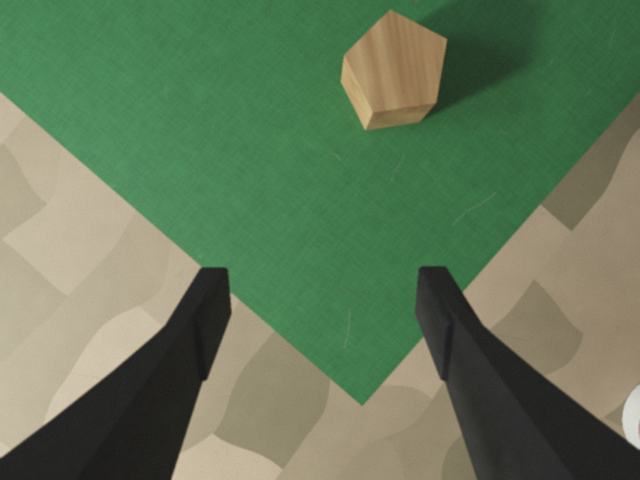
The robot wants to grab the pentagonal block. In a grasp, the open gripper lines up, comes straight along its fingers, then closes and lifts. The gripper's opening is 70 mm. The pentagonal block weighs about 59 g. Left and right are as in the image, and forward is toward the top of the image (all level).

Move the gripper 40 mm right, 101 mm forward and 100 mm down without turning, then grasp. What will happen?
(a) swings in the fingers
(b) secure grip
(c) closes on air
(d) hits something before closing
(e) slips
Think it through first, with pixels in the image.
Open fingertips: (331, 101) and (448, 101)
Their height above the table: 29 mm
Way in: clear.
The fingers overlap it by 17 mm from their tips.
Width at the pads: 46 mm
Once gripped, the pads press on it about 20° from head-on.
Weight: about 59 g
Center of mass: (391, 77)
The pads can hold that.
Answer: b

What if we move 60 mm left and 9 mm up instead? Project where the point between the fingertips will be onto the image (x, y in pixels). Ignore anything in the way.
(156, 294)

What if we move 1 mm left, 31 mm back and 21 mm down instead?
(321, 356)

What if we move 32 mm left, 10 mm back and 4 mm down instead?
(239, 315)

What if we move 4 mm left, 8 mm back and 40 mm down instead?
(313, 297)
